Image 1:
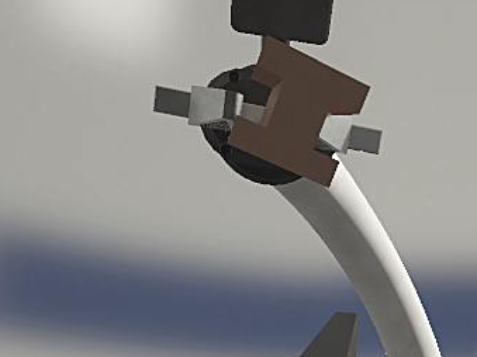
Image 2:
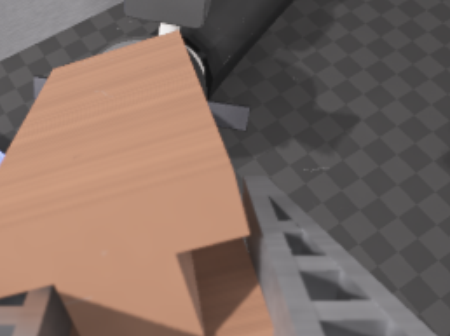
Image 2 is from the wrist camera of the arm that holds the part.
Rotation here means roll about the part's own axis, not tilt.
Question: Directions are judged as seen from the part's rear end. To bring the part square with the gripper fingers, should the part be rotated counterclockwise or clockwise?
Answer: clockwise
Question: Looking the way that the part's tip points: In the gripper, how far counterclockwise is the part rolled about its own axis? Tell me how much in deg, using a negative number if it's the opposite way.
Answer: 14
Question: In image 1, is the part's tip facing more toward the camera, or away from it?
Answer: toward
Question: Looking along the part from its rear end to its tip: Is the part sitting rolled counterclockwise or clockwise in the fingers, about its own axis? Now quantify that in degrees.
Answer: 14° counterclockwise
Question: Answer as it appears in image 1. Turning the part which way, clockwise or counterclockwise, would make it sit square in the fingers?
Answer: counterclockwise
